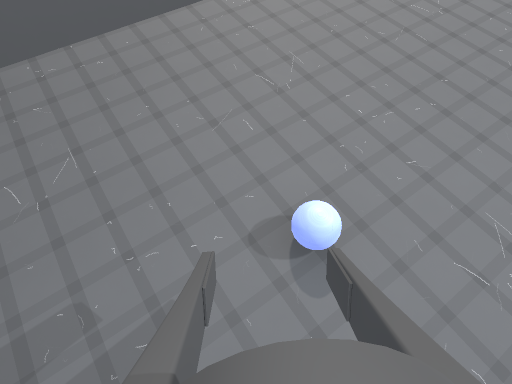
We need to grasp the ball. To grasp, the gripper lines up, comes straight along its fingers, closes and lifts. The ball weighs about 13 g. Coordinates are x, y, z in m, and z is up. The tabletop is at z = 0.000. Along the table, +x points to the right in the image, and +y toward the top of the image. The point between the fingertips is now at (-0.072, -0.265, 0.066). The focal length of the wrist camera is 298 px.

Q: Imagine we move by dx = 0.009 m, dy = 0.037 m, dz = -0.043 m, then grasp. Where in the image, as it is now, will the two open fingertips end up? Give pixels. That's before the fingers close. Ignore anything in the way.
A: (239, 231) and (319, 229)

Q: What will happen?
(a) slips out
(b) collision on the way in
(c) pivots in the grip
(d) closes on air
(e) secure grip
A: b

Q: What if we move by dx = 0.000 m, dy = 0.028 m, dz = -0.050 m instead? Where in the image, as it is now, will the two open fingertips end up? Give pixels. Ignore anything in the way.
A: (226, 248) and (306, 246)

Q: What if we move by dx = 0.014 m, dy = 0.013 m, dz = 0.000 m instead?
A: (245, 241) and (350, 239)

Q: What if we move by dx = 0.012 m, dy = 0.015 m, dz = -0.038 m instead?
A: (243, 261) and (330, 258)

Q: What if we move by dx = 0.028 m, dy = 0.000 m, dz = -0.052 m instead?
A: (269, 291) and (353, 289)
